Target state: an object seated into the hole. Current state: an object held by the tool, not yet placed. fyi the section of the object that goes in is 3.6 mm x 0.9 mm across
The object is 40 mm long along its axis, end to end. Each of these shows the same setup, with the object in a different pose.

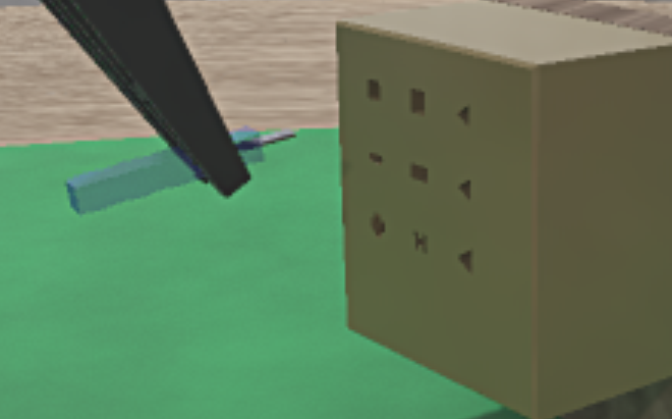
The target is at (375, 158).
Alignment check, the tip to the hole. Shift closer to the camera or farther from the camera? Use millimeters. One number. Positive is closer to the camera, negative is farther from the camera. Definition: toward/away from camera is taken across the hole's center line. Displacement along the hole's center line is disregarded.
-2.5
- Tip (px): (291, 132)
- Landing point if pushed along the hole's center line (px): (375, 116)

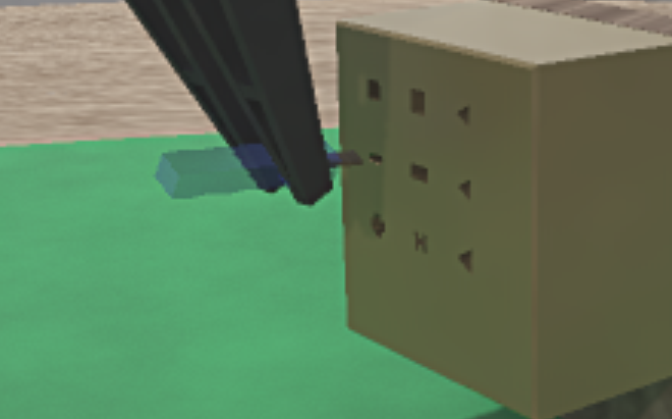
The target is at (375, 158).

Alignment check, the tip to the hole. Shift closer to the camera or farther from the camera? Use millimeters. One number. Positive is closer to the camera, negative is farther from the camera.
-2.3
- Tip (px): (357, 157)
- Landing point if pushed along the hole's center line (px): (381, 152)

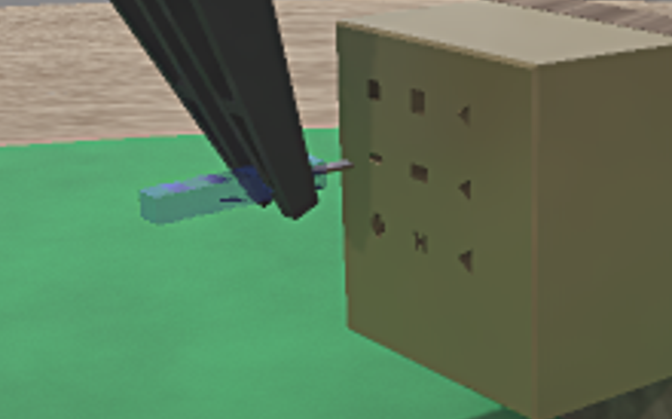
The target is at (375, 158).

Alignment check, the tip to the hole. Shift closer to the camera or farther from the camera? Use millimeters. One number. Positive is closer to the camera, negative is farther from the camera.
0.0
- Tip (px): (349, 164)
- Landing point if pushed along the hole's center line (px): (375, 158)

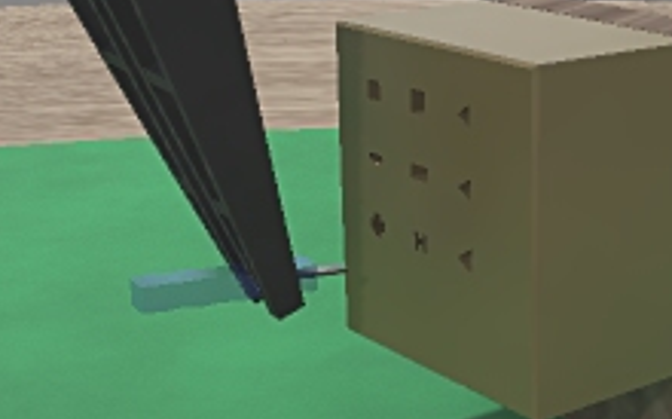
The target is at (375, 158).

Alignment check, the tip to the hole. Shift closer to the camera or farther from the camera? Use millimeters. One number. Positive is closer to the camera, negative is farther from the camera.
8.2
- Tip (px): (343, 268)
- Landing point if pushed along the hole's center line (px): (374, 260)

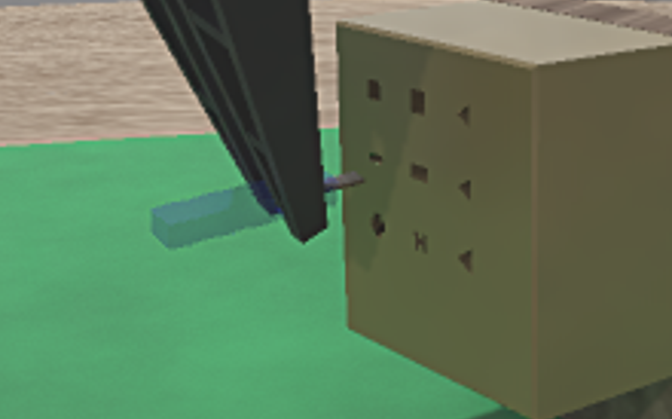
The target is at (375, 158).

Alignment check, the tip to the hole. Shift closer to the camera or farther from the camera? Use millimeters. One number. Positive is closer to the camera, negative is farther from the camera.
-1.6
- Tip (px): (359, 177)
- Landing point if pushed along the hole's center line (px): (383, 172)
